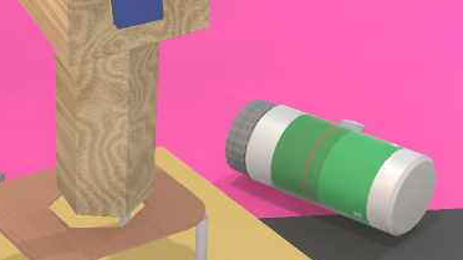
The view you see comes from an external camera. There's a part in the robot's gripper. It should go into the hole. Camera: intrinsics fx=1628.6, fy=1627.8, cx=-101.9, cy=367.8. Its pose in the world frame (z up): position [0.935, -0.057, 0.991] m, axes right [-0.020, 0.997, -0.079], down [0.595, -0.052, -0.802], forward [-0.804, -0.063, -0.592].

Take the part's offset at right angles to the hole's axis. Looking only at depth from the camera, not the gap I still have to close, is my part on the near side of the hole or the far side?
It's on the near side.

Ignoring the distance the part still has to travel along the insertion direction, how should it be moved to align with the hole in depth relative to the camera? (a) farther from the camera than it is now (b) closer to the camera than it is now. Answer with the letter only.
a

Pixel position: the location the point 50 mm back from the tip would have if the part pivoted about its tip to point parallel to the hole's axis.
(104, 82)

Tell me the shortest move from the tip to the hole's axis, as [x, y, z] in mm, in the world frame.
[-5.8, -3.0, 0.0]

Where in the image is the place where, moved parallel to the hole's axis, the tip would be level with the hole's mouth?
(104, 210)

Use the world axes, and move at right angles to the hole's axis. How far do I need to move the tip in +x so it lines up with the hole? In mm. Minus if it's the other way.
-6

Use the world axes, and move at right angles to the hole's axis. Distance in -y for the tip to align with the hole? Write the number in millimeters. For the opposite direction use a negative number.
3

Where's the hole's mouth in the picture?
(96, 203)

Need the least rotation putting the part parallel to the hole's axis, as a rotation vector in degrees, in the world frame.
[0, -9, 0]

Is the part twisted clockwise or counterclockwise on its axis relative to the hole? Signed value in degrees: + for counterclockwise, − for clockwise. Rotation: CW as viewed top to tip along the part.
-6

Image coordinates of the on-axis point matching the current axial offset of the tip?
(96, 184)

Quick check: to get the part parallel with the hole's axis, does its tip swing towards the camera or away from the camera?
Towards

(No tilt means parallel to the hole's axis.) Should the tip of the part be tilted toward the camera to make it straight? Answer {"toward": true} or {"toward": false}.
{"toward": true}

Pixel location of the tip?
(104, 190)

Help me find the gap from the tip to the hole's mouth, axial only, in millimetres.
9 mm

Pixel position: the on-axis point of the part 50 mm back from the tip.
(106, 92)

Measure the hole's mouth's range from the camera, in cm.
69.6 cm

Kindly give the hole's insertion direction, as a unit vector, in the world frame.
[0.00, 0.00, -1.00]
